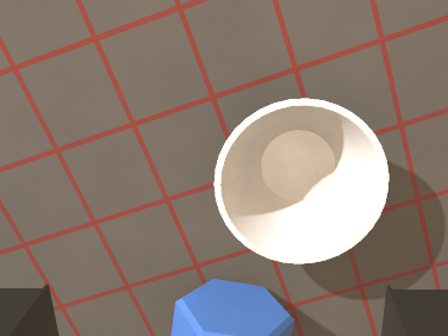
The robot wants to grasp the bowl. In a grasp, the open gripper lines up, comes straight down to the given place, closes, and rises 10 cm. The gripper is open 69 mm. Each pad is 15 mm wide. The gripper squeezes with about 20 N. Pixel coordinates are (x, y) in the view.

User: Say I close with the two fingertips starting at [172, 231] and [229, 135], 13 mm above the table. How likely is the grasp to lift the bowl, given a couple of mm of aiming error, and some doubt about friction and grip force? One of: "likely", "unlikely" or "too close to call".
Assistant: unlikely
